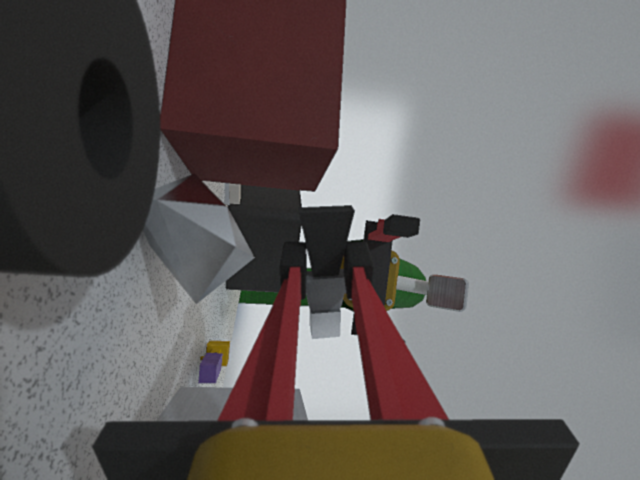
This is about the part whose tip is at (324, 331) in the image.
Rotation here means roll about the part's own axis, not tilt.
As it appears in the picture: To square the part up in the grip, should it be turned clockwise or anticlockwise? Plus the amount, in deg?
7 degrees clockwise
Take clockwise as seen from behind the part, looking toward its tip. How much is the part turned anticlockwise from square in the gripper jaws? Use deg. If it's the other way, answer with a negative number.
+7
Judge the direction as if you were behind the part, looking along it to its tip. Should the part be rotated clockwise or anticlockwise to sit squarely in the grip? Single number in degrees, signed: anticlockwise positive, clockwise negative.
-7
